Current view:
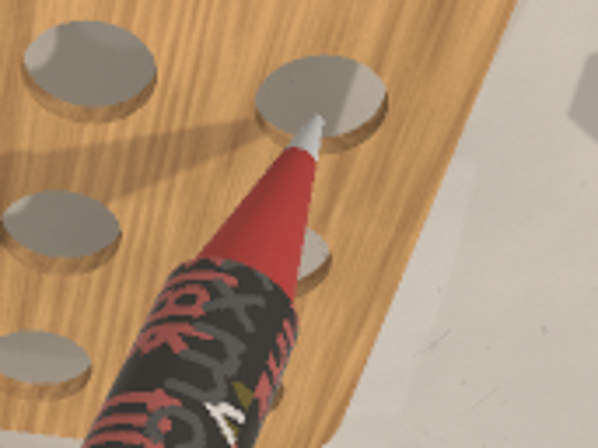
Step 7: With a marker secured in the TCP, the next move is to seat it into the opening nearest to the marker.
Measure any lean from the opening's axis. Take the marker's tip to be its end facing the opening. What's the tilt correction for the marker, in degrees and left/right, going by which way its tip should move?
19° left
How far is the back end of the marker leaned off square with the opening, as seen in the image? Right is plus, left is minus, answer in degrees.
-19°
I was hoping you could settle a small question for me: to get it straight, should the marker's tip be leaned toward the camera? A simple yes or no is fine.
Yes
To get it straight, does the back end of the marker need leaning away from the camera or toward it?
Away from the camera
